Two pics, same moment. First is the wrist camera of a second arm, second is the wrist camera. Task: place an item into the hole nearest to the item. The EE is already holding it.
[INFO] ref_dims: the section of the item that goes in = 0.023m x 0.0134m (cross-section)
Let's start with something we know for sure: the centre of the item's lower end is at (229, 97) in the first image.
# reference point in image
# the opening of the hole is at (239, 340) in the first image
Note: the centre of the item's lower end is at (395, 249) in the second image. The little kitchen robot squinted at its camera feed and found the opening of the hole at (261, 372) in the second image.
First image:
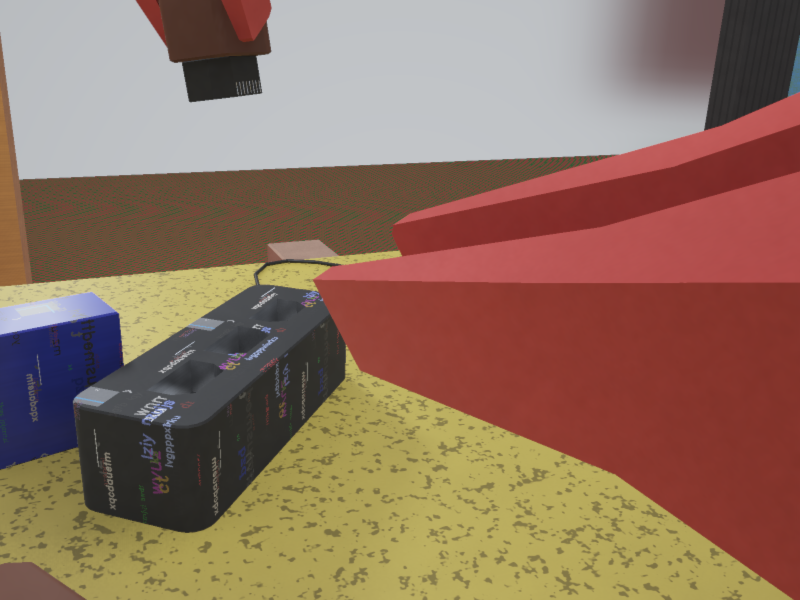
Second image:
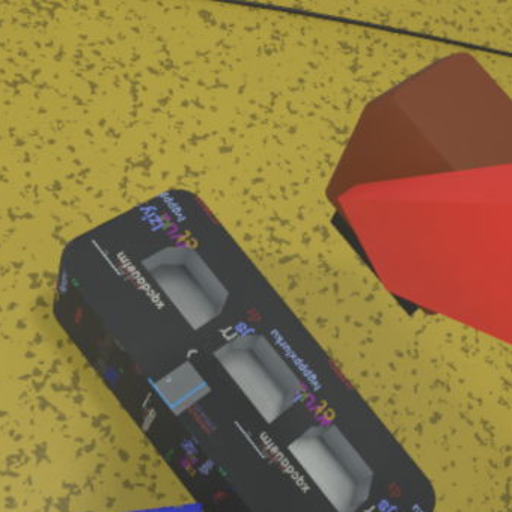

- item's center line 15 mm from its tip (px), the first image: (220, 44)
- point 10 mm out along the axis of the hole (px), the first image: (238, 312)
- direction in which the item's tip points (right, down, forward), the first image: [0.11, 0.95, 0.28]
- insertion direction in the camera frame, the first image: [-0.04, 0.94, 0.34]
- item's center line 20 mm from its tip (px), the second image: (428, 205)
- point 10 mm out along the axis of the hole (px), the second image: (271, 360)
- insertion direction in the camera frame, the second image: [-0.44, 0.47, 0.76]
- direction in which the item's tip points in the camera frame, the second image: [-0.32, 0.41, 0.86]
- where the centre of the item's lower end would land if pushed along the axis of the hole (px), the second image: (276, 380)
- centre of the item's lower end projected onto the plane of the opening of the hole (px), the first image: (238, 346)
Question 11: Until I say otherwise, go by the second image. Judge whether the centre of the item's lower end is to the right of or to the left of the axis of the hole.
right
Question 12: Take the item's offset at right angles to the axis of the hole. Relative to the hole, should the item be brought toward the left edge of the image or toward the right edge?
It should be brought toward the left edge.
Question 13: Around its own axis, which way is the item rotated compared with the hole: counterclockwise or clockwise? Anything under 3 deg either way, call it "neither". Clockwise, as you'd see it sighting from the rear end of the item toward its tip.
neither
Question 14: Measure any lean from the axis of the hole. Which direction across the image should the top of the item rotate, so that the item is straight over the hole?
Right
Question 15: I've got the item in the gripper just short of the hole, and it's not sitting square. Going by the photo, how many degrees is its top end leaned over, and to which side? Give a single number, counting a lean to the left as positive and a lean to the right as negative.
7°
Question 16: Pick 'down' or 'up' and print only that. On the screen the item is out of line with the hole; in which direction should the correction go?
up
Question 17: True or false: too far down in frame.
True
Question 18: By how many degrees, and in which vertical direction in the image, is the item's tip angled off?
6° up
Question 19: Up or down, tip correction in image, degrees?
Down 6°
